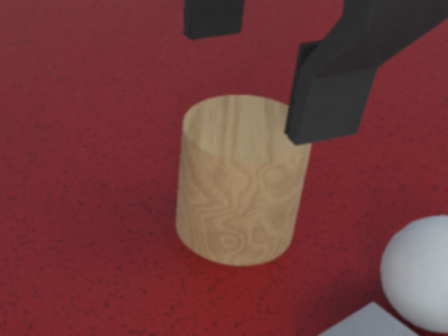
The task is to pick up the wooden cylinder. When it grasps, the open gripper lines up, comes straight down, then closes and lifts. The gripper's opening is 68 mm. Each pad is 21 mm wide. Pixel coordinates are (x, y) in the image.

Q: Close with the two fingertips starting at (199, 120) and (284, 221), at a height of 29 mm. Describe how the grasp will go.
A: It's held firmly, and lifts cleanly.
